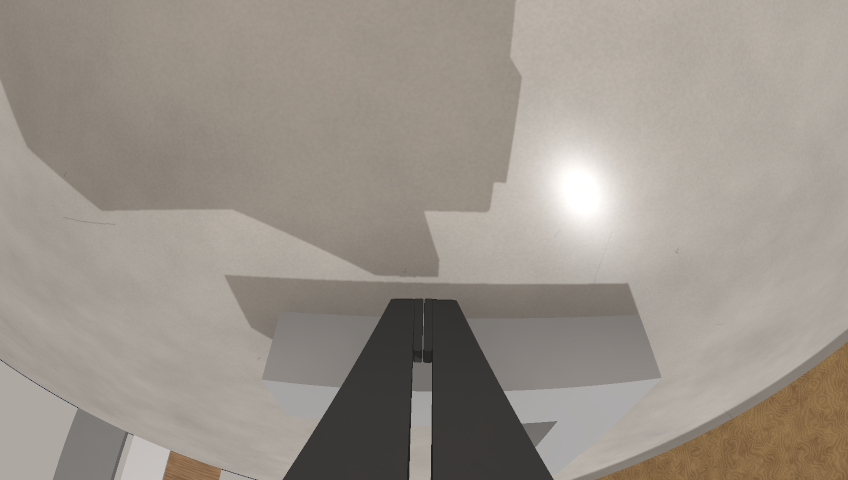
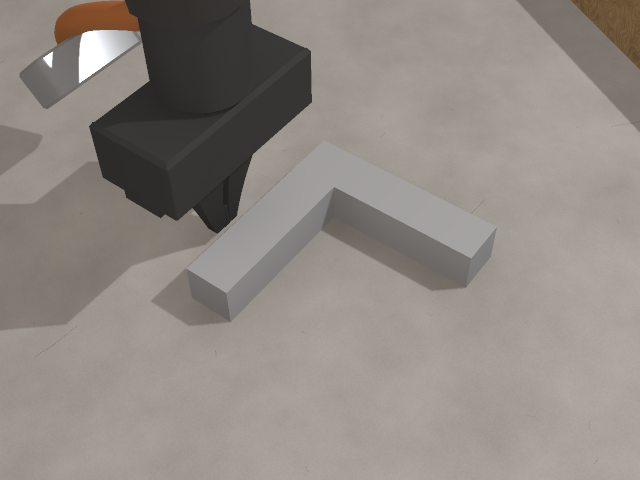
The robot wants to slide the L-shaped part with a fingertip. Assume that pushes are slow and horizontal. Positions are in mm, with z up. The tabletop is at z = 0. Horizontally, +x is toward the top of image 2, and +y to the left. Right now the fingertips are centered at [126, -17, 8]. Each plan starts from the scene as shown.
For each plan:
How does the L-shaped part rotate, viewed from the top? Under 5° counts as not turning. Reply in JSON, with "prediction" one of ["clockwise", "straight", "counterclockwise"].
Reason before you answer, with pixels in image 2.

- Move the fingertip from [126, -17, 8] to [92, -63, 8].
Center of mass: [336, 224]
Path: [222, 223] to [304, 270]
Looking along the push, its line passes 33 mm right of the center of mass.
Pushing on the right turns it counterclockwise.
Answer: {"prediction": "counterclockwise"}

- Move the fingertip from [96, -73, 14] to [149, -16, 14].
Center of mass: [336, 224]
Path: [323, 256] to [223, 185]
Looking along the push, its line passes 23 mm left of the center of mass.
Pushing on the left turns it clockwise.
Answer: {"prediction": "clockwise"}

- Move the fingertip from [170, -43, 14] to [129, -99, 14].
Center of mass: [336, 224]
Path: [272, 159] to [370, 211]
Looking along the push, its line passes 18 mm left of the center of mass.
Pushing on the left turns it clockwise.
Answer: {"prediction": "clockwise"}
